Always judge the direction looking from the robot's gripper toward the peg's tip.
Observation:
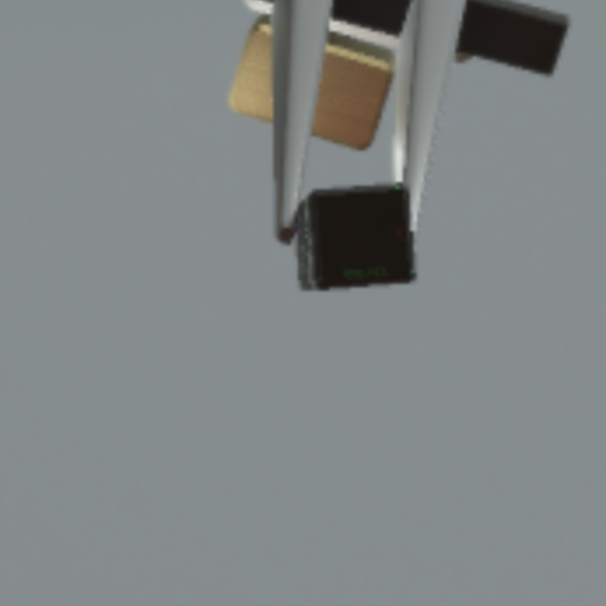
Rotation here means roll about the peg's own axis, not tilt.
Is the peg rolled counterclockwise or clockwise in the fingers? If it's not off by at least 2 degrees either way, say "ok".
Clockwise
